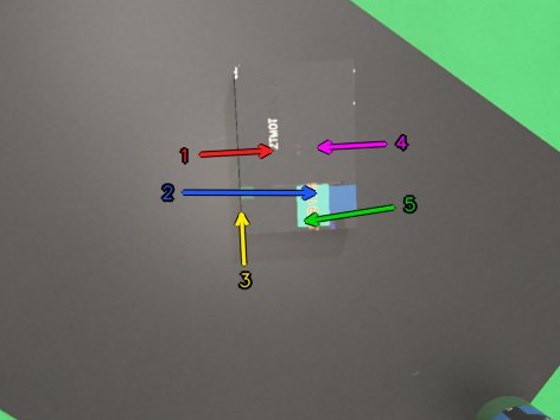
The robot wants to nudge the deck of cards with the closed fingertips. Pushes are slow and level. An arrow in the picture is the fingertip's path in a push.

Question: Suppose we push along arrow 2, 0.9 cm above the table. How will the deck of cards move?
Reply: It slides, and turns counterclockwise by about 40° (seen from above).

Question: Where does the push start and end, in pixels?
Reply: From (184, 192) to (313, 193)
